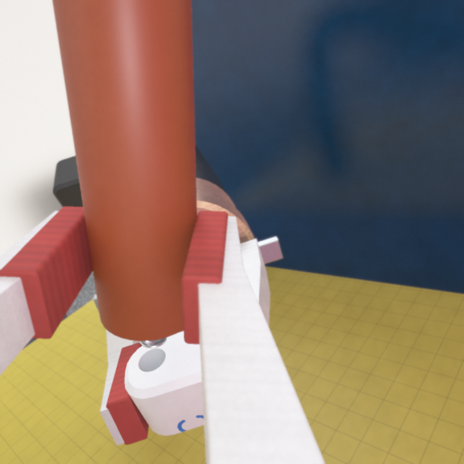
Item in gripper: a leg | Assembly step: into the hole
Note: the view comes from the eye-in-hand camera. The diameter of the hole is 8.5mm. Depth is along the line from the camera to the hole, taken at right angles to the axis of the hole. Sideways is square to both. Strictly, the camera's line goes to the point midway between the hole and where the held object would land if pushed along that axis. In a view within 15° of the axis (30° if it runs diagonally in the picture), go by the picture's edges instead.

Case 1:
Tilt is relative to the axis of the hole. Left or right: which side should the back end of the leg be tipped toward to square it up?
Left
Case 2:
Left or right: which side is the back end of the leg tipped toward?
Right
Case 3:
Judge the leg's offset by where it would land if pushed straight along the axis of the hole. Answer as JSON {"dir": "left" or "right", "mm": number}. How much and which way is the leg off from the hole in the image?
{"dir": "right", "mm": 3.1}
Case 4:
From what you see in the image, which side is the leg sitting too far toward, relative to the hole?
The right
